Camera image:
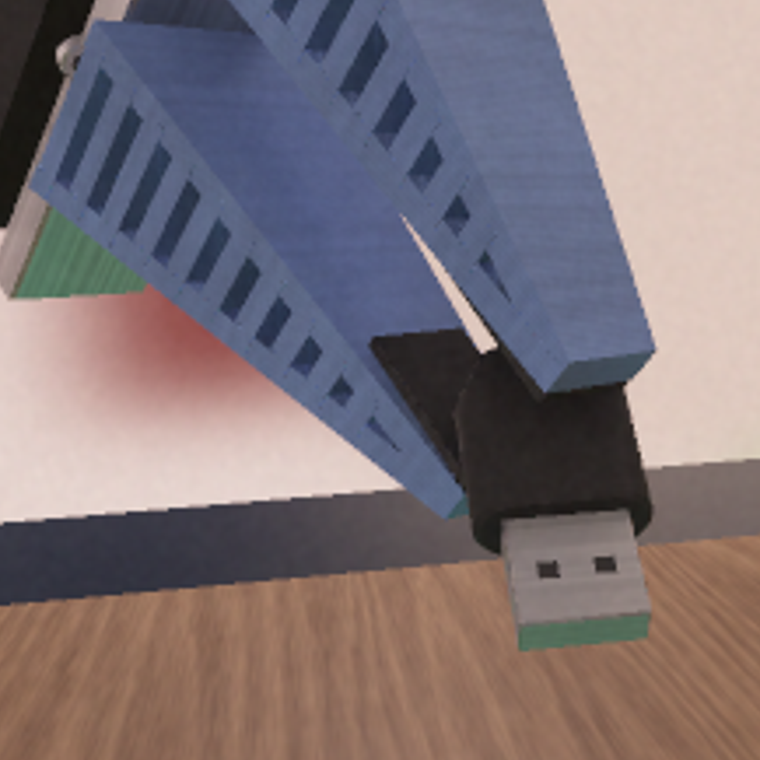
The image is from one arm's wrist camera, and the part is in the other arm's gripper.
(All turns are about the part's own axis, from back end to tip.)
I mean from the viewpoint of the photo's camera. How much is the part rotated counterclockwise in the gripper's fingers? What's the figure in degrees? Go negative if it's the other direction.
29
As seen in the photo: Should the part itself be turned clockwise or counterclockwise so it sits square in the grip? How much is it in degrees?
29° clockwise
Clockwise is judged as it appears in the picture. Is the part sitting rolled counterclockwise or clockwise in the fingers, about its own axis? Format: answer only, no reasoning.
counterclockwise
